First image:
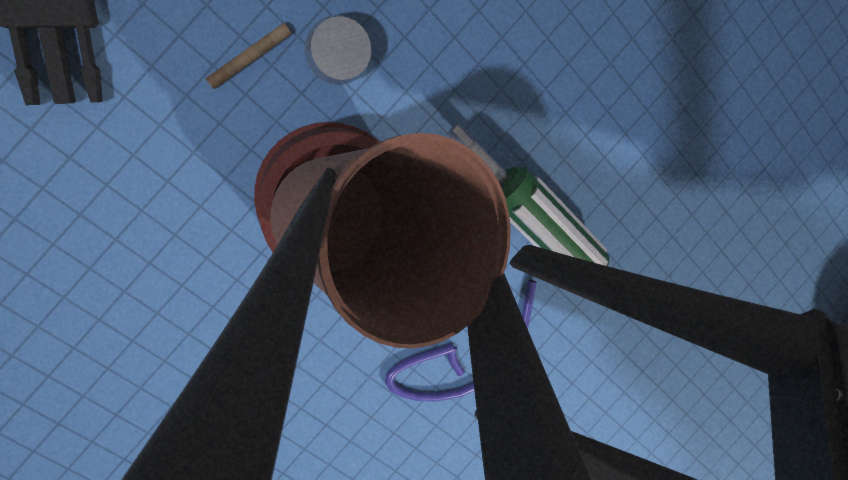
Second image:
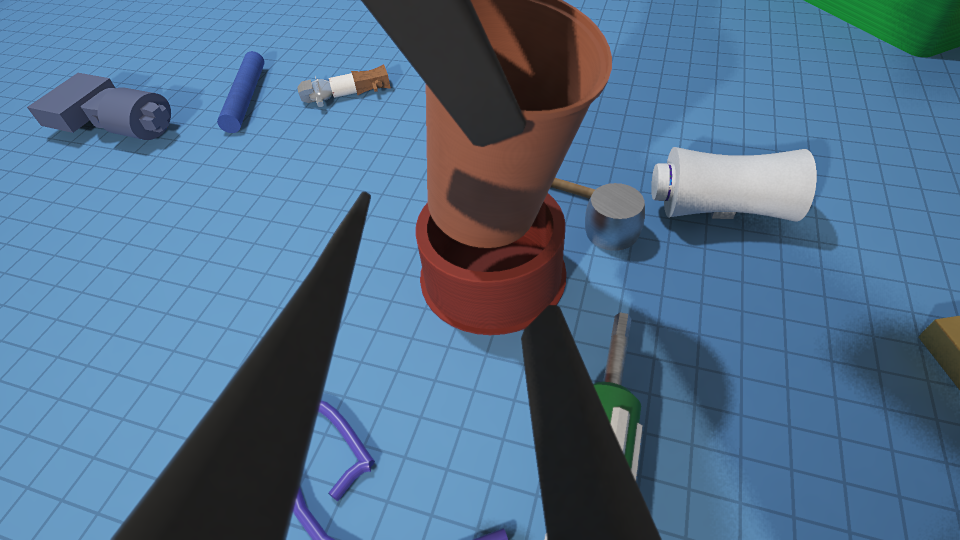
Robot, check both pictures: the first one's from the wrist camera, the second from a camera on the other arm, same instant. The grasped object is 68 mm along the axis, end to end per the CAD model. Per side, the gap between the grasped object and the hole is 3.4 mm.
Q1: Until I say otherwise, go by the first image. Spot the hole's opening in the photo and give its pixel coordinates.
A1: (339, 210)
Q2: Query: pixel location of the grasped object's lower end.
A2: (329, 216)
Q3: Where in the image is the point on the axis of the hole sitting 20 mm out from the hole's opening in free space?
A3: (347, 222)
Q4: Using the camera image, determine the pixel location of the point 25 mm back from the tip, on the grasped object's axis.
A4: (356, 224)
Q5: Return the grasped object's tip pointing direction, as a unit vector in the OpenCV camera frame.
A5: [-0.48, -0.13, 0.87]
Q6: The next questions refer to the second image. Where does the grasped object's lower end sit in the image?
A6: (482, 201)
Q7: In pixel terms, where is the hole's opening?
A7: (489, 223)
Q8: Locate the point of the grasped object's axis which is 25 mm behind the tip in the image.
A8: (492, 155)
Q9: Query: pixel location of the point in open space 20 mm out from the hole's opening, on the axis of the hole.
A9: (487, 182)
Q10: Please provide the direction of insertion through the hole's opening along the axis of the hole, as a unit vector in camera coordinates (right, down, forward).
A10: [0.07, 0.65, 0.76]
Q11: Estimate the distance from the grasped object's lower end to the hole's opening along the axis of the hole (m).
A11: 0.0075
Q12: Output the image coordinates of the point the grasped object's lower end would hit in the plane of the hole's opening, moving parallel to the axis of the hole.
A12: (483, 216)
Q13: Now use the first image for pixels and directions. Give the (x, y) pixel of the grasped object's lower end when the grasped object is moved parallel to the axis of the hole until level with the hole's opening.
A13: (327, 212)
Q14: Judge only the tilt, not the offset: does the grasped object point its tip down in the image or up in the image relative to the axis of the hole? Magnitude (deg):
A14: 5.3 degrees down
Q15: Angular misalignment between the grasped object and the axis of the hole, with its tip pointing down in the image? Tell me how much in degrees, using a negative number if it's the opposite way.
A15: 5.3
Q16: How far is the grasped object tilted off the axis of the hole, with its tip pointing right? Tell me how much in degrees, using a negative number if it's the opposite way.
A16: -13.2
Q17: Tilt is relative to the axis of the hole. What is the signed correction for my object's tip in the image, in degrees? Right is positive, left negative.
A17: 13.2°
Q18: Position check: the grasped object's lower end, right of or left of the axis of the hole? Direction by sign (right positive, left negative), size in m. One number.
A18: -0.0046
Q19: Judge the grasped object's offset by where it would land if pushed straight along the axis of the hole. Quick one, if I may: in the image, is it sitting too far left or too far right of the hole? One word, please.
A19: left
